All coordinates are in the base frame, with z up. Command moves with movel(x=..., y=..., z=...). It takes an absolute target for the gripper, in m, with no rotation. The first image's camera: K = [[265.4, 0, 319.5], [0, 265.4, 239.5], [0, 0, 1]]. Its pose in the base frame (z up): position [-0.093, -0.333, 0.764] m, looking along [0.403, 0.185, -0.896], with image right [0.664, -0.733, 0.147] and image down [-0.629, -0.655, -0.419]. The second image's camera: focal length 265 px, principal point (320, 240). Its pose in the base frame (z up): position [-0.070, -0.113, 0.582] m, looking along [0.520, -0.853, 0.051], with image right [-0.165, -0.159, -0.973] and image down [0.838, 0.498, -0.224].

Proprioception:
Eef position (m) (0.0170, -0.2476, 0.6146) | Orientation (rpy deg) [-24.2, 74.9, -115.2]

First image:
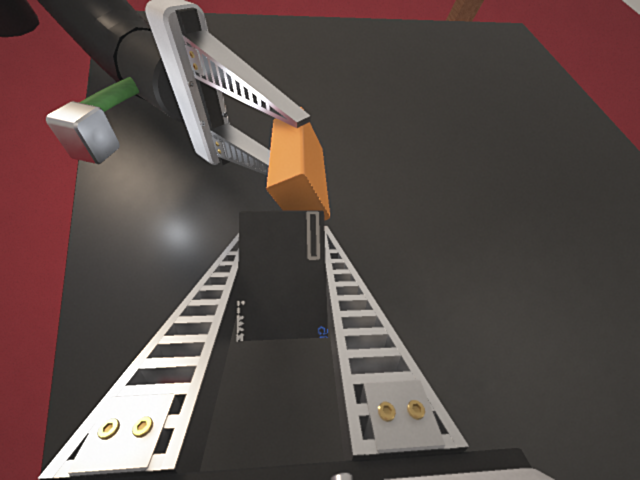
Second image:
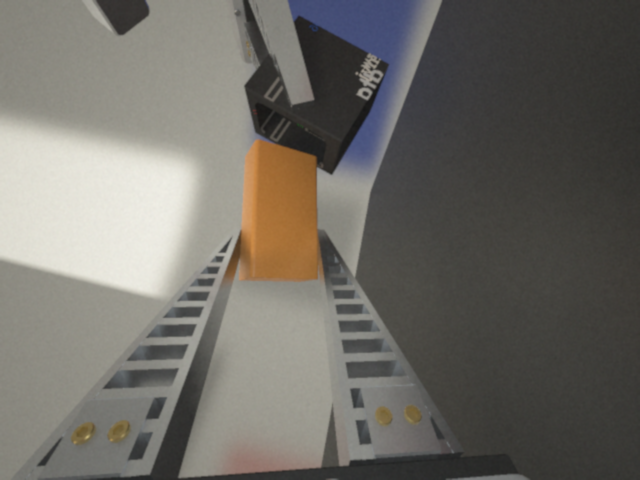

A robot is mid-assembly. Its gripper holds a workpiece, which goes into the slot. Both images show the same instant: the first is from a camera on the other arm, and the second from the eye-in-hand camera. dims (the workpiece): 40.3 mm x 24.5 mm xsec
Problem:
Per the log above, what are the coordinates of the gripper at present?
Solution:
(0.0170, -0.2476, 0.6146)

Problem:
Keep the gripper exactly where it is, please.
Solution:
movel(x=0.0170, y=-0.2476, z=0.6146)
